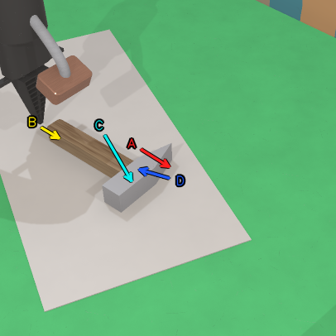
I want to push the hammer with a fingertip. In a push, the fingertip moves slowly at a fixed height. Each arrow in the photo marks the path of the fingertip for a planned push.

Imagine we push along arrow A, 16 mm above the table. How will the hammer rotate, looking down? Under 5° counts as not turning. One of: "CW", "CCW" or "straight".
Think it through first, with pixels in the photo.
The push goes from (141, 149) to (168, 166).
In the photo, it goes mostly right.
The center of mass is at (133, 176).
The push's line passes above the center of mass.
Pushing right, above the center of mass, turns it clockwise.
Answer: CW
